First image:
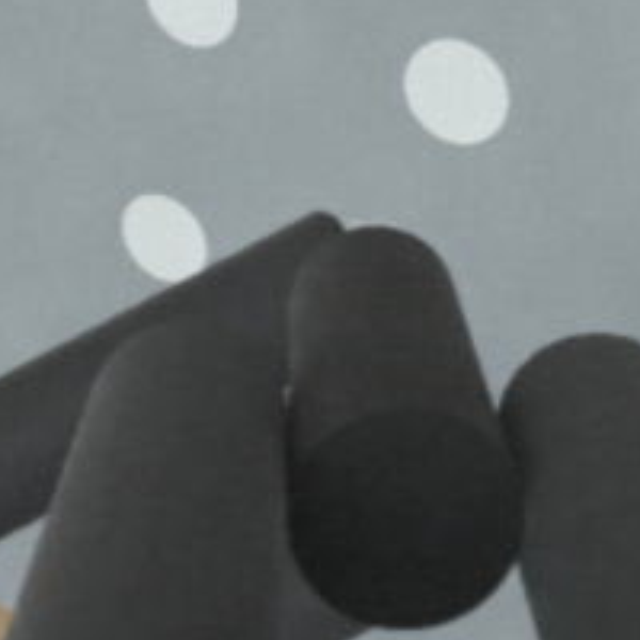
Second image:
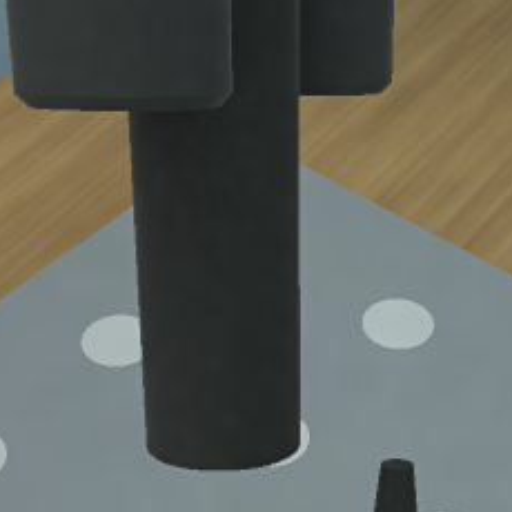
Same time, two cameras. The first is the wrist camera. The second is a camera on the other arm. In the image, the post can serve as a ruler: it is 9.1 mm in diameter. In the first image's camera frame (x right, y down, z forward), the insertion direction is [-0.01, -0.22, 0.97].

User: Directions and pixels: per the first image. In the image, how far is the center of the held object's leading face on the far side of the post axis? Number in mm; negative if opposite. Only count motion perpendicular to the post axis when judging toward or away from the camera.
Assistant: -15.1
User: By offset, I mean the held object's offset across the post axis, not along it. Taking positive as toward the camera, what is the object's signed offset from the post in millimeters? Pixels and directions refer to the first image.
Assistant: +15.1 mm
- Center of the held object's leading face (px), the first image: (373, 305)
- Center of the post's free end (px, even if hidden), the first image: (408, 481)
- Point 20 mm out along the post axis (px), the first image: (425, 585)
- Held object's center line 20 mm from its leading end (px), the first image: (385, 384)
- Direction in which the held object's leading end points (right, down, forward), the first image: [-0.01, -0.22, 0.97]
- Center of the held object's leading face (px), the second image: (223, 447)
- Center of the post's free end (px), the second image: (397, 463)
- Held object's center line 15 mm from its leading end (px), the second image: (218, 269)
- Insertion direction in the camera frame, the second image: [0.00, 0.92, 0.40]
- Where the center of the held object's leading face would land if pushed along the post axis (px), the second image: (223, 449)
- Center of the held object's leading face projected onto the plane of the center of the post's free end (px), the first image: (373, 304)
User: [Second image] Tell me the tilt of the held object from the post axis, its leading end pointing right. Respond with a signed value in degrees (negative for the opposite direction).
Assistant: 0
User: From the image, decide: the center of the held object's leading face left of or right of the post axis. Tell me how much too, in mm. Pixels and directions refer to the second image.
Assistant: 14.6 mm left
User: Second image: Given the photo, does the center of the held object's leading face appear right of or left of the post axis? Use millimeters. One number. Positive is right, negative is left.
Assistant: -14.6
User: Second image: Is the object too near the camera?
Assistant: No
